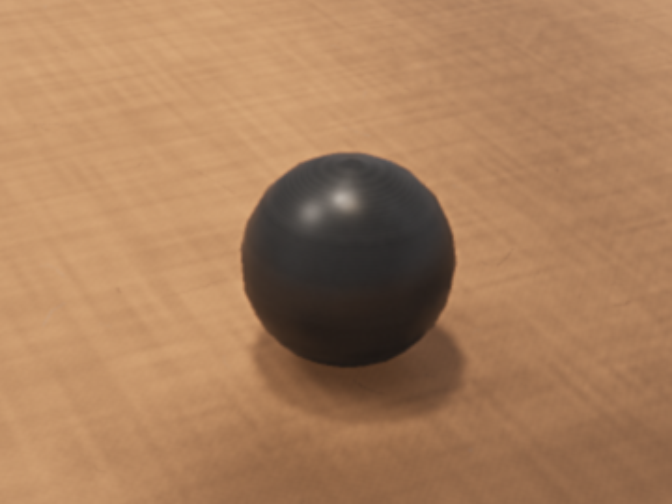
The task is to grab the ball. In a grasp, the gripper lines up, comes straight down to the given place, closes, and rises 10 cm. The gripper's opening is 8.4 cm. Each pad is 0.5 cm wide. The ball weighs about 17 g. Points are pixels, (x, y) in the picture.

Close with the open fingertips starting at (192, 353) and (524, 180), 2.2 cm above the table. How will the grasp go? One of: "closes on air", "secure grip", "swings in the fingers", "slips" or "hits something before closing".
secure grip
